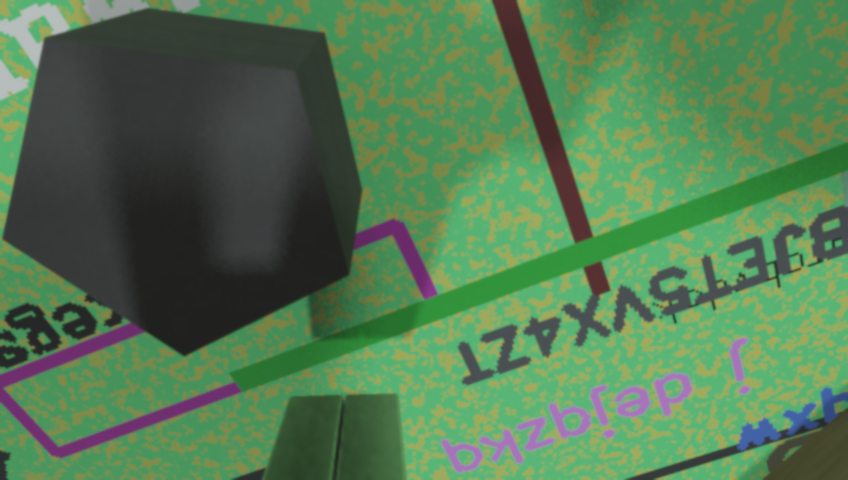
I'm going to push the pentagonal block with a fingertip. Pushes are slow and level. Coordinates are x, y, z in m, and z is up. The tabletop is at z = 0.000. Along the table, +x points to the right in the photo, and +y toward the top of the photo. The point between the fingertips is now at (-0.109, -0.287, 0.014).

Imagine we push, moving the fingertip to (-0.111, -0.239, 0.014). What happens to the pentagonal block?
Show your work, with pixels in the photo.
The push goes from (346, 421) to (305, 108).
In the photo, it goes mostly up.
The center of mass is at (211, 166).
The push's line passes right of the center of mass.
Pushing up, right of the center of mass, turns it counterclockwise.
Answer: It slides, and turns counterclockwise by about 35° (seen from above).
